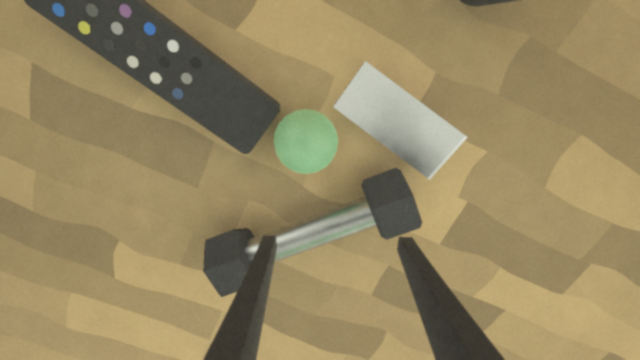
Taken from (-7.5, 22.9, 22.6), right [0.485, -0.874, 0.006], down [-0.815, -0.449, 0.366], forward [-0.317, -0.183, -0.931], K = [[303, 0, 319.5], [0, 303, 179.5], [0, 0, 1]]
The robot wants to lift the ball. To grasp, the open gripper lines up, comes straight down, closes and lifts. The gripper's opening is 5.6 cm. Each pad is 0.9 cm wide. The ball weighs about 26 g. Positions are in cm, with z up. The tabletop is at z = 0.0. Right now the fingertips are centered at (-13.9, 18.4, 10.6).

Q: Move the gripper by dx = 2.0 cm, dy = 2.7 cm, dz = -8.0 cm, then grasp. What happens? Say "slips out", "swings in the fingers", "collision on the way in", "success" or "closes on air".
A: success
